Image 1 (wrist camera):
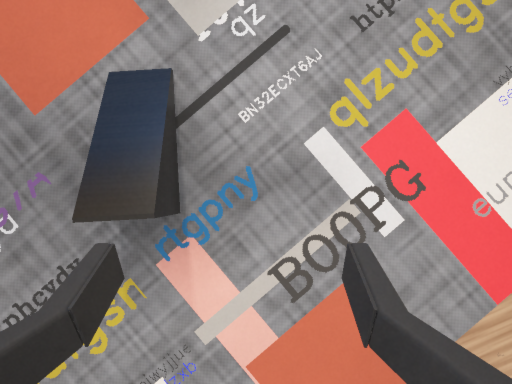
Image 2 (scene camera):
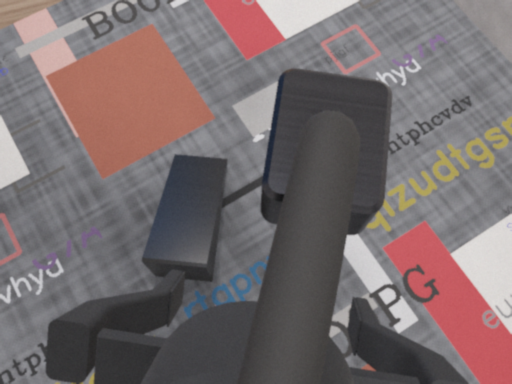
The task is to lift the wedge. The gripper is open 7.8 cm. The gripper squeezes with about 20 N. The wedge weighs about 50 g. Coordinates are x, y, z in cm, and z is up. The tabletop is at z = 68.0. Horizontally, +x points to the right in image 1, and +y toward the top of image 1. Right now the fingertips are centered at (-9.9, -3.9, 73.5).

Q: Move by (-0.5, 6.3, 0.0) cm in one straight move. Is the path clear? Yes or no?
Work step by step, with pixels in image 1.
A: Path of the gripper's tip: (231, 261) to (219, 80)
Height above the table: 5.5 cm to 5.5 cm
Nothing is in the way.
Answer: Yes
